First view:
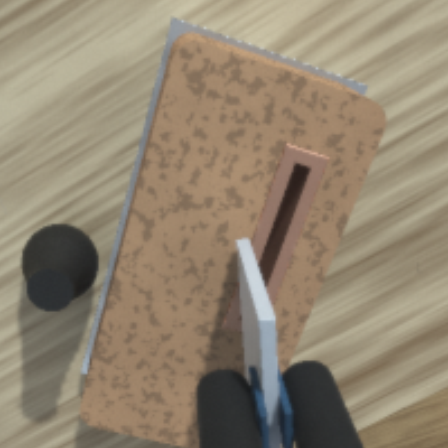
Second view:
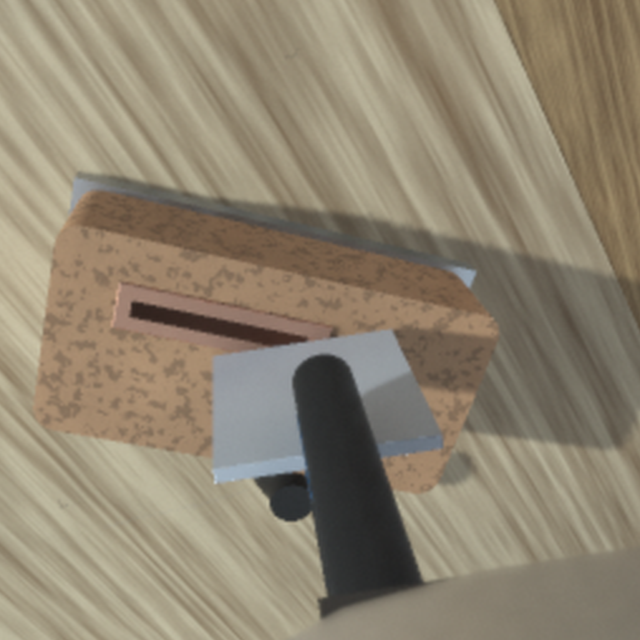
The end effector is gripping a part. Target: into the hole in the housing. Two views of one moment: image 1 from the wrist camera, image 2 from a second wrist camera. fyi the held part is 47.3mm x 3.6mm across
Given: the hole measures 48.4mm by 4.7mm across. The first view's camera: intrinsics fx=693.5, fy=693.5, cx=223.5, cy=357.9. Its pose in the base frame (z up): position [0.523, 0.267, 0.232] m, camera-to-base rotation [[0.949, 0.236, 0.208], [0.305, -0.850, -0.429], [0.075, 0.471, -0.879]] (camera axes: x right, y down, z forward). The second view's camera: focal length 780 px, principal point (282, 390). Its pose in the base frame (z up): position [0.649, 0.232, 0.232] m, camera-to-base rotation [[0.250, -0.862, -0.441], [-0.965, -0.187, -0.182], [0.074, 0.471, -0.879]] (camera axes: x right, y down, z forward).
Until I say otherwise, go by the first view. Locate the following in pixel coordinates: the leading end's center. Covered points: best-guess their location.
(247, 315)
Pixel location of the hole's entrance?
(273, 247)
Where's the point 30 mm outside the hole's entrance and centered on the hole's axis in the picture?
(289, 287)
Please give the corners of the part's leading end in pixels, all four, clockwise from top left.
(236, 239), (248, 238), (257, 383), (246, 384)
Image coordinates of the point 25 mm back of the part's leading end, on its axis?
(257, 354)
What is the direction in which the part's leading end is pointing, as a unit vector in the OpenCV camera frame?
[-0.08, -0.47, 0.88]
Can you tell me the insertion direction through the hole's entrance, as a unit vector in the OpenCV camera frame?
[-0.08, -0.47, 0.88]
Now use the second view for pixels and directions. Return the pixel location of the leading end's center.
(303, 348)
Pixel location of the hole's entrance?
(223, 328)
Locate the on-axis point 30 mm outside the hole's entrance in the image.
(224, 381)
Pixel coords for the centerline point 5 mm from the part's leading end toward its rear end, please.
(304, 356)
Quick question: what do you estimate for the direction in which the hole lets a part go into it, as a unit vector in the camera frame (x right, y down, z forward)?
[-0.07, -0.47, 0.88]
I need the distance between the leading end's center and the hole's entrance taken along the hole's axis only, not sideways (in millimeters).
1
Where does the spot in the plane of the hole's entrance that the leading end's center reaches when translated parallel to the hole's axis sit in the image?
(302, 346)
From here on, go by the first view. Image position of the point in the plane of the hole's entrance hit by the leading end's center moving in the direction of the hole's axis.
(246, 313)
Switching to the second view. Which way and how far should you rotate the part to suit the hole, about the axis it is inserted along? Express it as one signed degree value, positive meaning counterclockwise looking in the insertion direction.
-22°
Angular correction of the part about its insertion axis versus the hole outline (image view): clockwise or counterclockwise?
clockwise
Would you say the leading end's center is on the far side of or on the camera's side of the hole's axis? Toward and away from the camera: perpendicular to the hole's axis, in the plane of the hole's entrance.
far side
